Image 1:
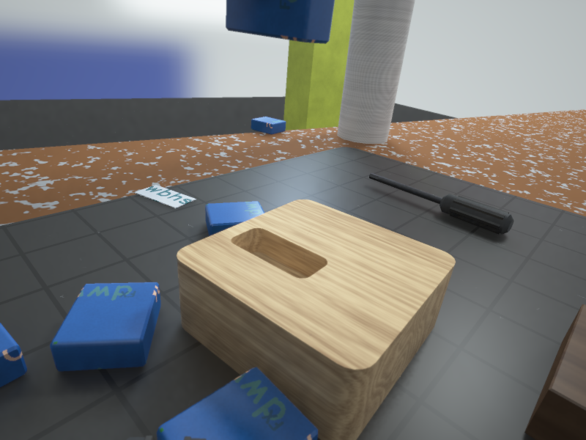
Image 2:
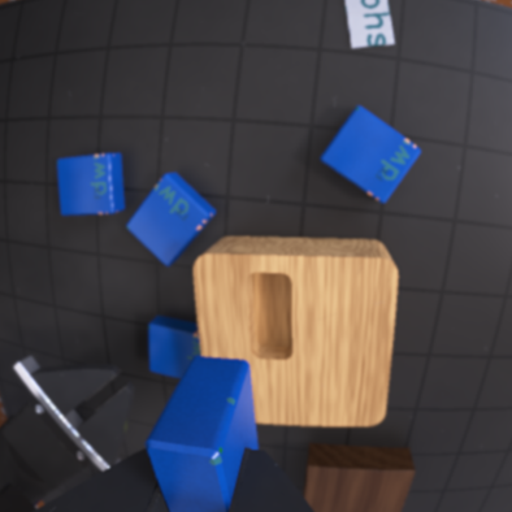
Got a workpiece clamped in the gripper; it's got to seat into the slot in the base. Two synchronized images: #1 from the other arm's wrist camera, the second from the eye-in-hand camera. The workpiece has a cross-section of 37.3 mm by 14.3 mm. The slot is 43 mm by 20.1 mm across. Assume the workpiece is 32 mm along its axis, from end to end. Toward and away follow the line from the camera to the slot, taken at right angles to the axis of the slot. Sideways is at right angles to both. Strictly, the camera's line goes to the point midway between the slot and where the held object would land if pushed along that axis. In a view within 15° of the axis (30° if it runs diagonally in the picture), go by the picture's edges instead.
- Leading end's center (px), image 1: (275, 36)
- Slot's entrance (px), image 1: (277, 250)
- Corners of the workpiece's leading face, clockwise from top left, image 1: (227, 30), (251, 32), (326, 43), (304, 42)
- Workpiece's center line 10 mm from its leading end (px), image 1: (277, 3)
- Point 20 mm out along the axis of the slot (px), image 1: (280, 208)
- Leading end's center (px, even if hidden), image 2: (228, 415)
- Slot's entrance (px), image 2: (270, 318)
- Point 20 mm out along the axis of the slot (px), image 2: (263, 338)
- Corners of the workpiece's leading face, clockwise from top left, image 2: (196, 356), (246, 360), (257, 463), (214, 459)
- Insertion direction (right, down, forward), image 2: [-0.01, -0.22, 0.98]
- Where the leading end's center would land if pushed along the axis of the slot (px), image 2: (270, 300)
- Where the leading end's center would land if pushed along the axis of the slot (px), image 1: (264, 242)
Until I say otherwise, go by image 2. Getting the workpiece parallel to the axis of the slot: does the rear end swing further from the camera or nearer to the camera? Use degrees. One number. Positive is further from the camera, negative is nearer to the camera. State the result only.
-2
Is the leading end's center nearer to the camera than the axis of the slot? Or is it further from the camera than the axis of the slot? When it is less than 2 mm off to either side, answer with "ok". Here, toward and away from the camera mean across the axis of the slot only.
Nearer
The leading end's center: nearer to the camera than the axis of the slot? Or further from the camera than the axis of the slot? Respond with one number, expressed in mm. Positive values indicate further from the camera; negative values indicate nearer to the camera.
-8.3
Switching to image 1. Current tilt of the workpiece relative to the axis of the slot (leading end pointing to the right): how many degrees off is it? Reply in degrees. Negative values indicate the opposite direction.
-2
